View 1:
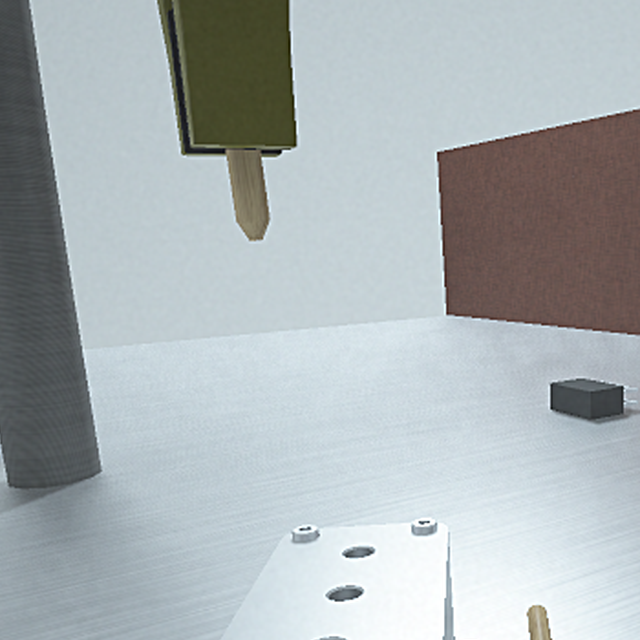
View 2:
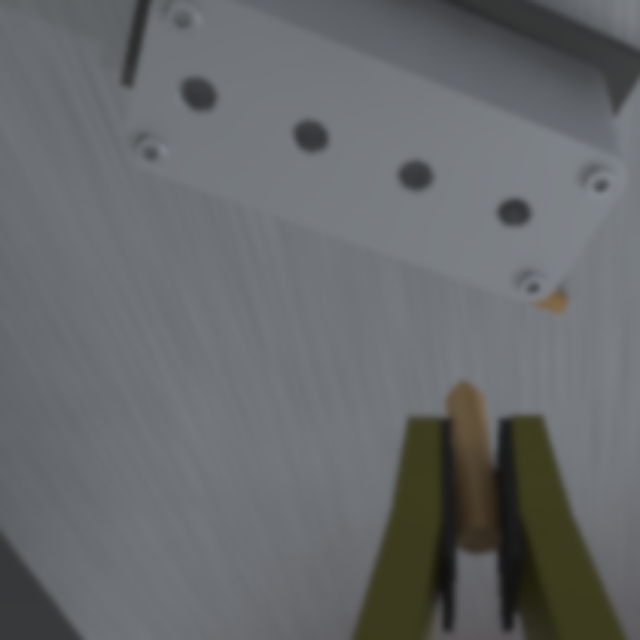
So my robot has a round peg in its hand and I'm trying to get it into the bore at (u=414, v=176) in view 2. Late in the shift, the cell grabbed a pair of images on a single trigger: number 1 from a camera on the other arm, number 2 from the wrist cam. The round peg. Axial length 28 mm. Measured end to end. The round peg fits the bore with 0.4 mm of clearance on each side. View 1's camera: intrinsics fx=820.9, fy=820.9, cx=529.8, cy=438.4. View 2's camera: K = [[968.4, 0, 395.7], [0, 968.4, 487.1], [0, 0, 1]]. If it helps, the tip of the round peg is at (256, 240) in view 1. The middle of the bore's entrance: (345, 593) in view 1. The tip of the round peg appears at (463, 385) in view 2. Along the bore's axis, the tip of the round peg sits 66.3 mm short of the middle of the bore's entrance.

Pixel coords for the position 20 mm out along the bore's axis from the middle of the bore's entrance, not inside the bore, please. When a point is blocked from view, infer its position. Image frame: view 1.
(335, 493)

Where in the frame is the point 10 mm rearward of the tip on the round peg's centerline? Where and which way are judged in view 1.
(247, 181)

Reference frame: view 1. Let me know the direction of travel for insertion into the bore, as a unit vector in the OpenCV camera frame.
[0.03, 0.97, 0.24]

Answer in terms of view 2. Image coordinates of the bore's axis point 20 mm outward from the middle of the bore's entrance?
(415, 239)

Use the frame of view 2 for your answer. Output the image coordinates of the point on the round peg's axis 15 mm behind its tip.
(471, 461)

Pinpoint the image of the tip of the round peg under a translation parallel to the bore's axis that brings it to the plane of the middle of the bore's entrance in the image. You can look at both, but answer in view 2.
(451, 138)

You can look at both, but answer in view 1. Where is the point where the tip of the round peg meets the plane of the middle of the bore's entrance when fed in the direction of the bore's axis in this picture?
(294, 590)

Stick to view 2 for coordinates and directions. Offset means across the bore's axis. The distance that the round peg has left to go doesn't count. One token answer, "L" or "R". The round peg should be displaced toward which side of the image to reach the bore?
L

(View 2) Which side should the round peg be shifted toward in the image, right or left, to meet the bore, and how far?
Left, 7.1 mm

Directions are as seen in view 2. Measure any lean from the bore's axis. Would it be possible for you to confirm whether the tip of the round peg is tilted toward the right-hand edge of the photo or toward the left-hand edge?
It is tilted toward the left-hand edge.

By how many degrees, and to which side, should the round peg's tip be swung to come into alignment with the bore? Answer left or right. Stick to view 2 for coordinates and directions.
2 degrees, right

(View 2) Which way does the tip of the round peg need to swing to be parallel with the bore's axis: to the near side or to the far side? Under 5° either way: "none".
none

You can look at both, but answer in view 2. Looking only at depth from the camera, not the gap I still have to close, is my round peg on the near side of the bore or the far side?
It's on the near side.

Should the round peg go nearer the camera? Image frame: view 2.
No
